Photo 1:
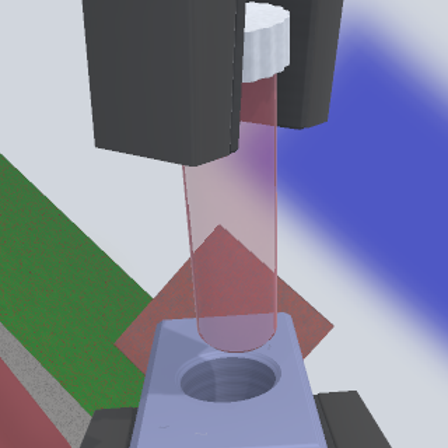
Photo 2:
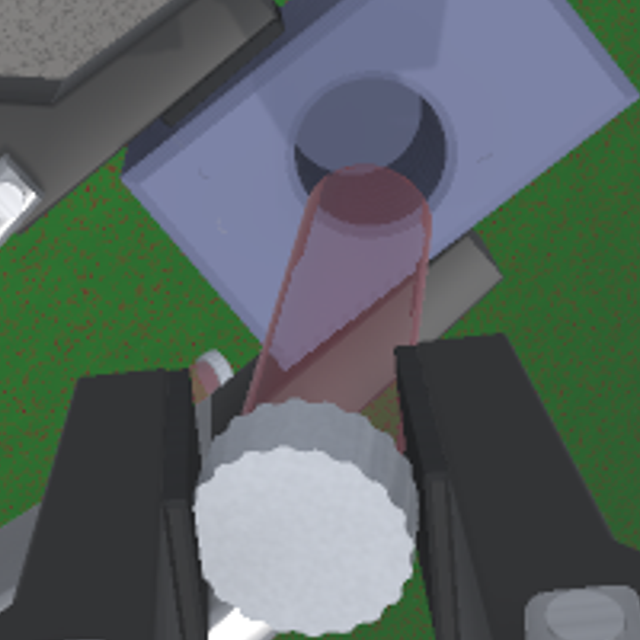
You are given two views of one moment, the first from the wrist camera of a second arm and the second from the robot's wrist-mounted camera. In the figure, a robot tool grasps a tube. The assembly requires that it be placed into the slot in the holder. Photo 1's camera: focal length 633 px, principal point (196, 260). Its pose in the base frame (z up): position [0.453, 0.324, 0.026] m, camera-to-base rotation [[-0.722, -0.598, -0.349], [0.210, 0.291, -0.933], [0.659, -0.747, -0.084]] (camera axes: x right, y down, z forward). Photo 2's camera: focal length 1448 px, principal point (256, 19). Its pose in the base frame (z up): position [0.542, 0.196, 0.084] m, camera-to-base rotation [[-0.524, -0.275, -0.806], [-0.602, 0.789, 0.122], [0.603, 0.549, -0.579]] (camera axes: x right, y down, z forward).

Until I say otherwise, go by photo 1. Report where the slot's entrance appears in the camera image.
(227, 373)
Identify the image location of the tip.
(237, 328)
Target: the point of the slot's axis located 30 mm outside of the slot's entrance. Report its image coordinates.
(215, 219)
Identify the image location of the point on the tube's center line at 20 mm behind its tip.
(232, 231)
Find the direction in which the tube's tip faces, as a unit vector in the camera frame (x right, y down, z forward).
[0.07, 0.83, 0.55]
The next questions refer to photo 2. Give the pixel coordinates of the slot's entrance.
(371, 155)
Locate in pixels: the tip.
(368, 218)
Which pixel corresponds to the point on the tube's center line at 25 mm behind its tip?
(341, 343)
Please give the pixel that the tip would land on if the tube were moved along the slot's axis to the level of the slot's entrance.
(359, 190)
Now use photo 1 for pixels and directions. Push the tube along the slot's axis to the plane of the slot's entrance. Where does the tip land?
(240, 383)
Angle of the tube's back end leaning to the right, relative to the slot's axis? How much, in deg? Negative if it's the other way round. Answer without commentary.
0.8
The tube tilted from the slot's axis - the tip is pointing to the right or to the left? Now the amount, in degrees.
0.8° left
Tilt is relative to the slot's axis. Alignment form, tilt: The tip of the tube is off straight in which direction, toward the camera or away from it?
The tip is off straight by 15.4° away from the camera.
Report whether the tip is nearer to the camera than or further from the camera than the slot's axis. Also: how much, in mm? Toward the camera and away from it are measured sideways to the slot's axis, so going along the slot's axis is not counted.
3.7 mm nearer
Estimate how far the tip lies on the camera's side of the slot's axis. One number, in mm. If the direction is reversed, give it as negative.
3.7
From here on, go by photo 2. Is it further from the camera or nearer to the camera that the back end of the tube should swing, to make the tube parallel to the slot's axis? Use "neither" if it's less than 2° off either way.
Nearer
